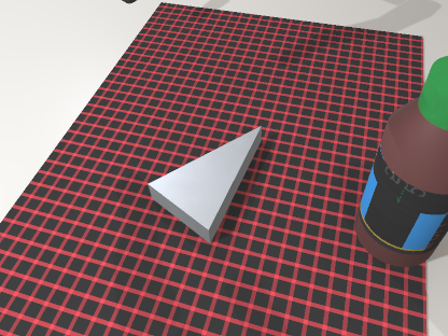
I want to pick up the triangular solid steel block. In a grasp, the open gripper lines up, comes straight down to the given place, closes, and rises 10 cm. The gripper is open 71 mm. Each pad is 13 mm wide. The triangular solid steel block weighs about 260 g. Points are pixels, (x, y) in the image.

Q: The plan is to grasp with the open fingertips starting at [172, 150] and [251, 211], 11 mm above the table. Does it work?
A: Yes.
